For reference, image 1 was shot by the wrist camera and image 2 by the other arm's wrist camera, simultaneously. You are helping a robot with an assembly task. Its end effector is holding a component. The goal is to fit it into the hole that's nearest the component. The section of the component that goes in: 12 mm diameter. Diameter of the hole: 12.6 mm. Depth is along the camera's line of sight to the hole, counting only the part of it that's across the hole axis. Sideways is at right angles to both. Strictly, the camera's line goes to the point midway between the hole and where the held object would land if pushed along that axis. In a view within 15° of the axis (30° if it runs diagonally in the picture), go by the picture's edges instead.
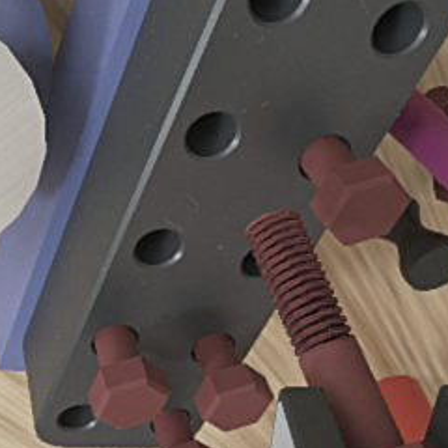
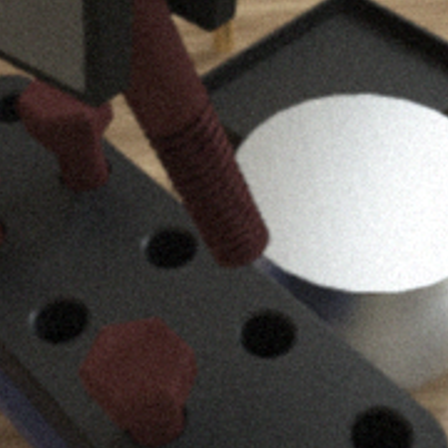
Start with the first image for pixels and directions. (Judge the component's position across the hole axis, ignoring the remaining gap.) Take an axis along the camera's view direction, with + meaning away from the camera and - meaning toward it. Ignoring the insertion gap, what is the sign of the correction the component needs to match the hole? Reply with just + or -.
-
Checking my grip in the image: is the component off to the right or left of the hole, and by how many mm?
Right, 1.0 mm
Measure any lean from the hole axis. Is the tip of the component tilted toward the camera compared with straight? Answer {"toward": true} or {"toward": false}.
{"toward": true}
